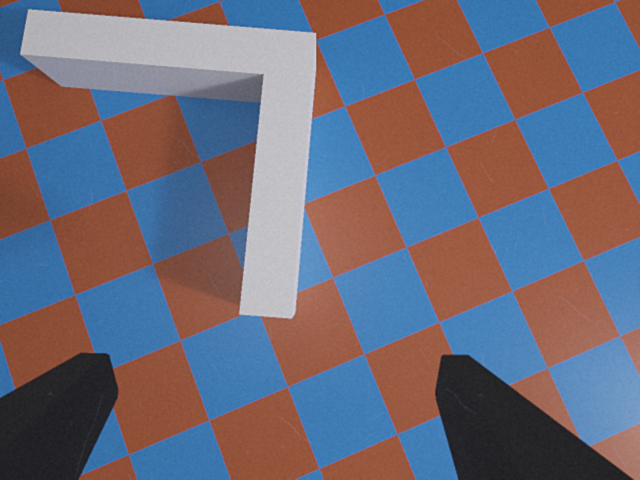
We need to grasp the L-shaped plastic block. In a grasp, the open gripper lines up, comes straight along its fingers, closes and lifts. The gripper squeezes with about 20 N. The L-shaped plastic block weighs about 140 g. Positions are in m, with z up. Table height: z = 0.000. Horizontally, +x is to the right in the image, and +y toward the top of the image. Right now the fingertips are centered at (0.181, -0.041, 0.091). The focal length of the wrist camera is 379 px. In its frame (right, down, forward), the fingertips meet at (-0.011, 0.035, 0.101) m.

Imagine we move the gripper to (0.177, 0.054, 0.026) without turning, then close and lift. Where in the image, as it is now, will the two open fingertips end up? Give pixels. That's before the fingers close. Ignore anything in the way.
(191, 128) and (377, 131)

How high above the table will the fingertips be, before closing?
0.026 m

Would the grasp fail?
No
